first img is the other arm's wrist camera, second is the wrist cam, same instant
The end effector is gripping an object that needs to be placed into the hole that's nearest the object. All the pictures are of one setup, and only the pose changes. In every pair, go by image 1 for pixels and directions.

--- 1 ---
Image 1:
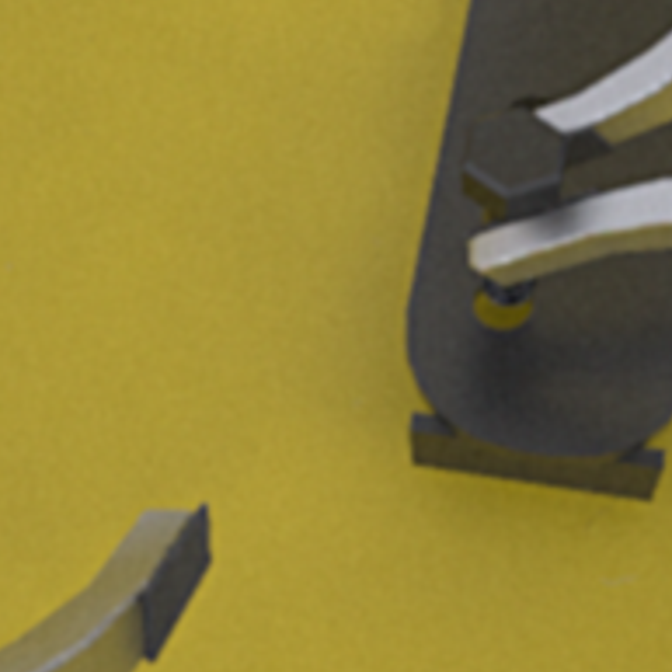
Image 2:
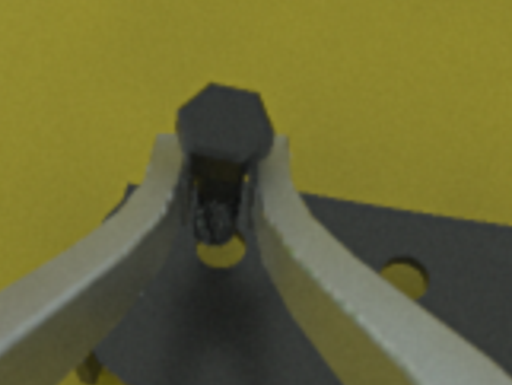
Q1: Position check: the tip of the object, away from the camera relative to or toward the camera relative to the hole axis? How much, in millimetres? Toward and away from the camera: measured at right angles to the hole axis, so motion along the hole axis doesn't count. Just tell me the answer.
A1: toward, 1 mm

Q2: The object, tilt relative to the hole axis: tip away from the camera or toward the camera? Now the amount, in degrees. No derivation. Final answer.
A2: toward, 3°

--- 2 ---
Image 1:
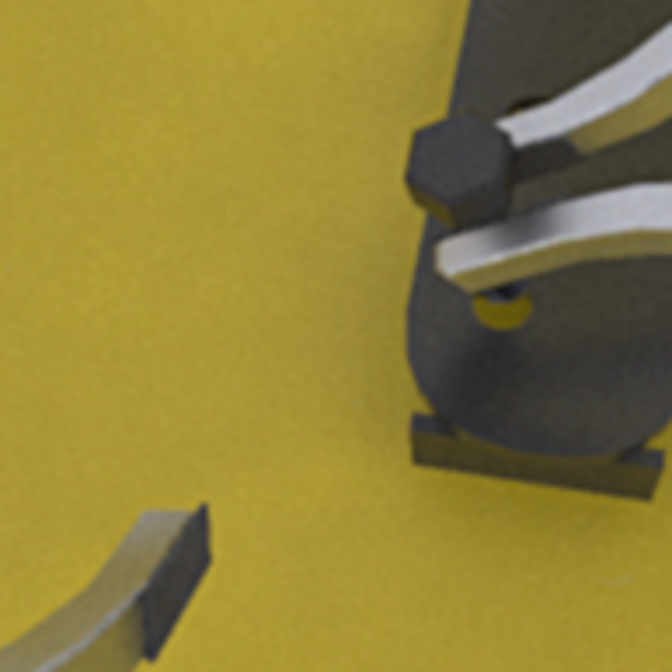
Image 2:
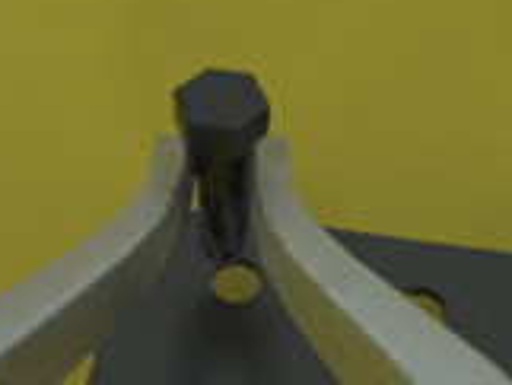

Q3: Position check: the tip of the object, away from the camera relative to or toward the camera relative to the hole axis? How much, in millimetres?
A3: toward, 2 mm

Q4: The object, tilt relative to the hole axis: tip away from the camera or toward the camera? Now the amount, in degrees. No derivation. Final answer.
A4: away, 1°

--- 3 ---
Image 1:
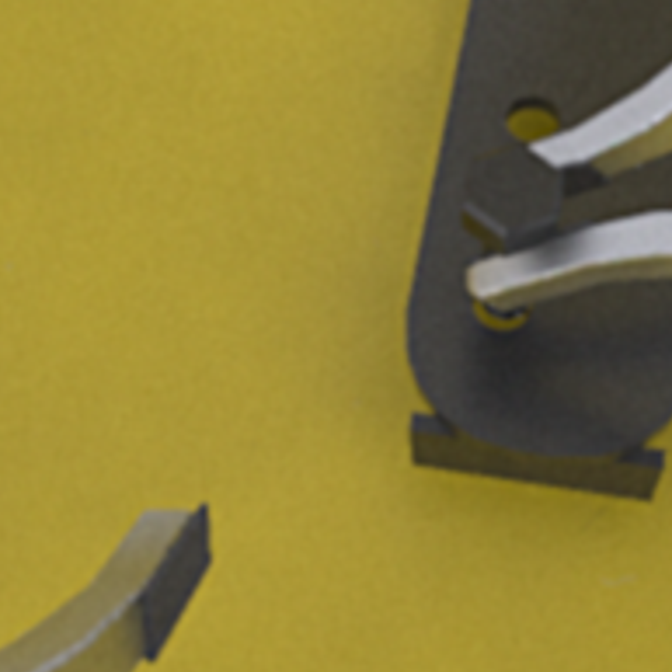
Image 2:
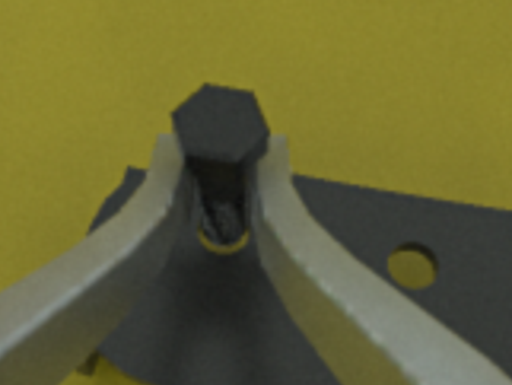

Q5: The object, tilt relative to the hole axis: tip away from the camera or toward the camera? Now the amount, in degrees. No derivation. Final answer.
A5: away, 2°

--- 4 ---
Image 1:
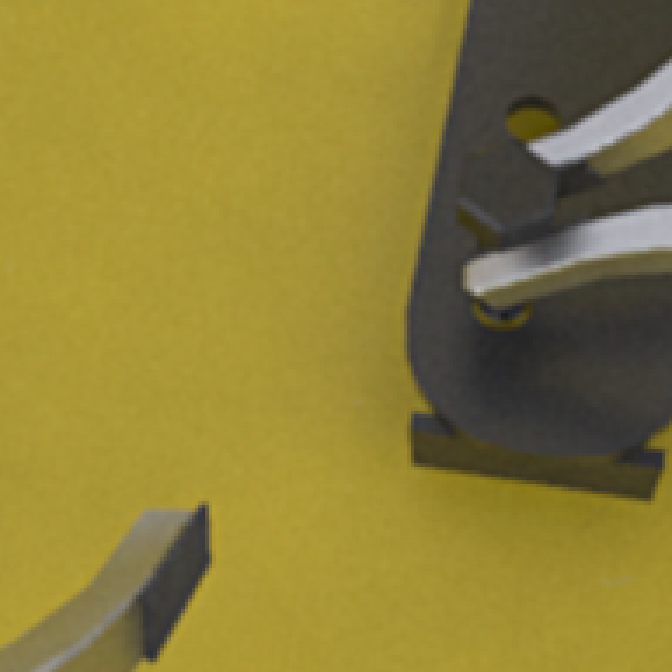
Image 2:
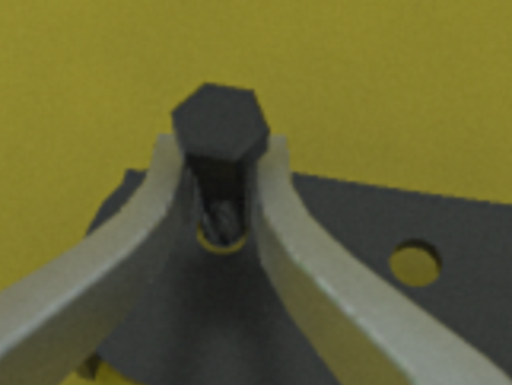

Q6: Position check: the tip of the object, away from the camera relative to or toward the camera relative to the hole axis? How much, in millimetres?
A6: 0 mm

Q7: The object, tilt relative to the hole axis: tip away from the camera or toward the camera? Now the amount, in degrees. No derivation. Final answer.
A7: 0°

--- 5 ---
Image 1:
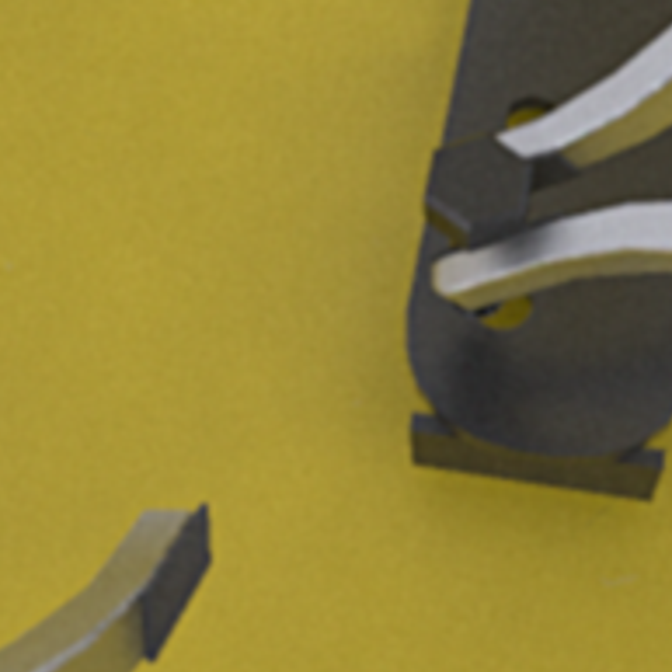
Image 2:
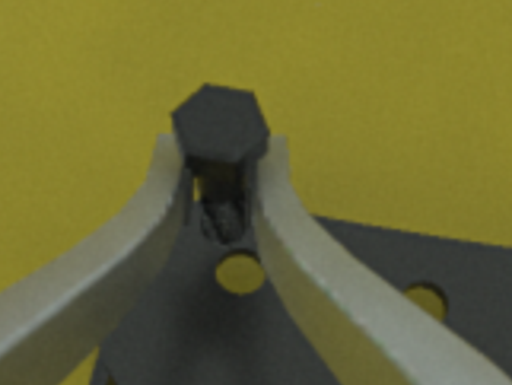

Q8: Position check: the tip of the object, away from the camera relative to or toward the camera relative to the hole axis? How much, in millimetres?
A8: toward, 4 mm

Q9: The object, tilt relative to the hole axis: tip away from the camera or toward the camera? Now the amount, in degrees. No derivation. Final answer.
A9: away, 2°
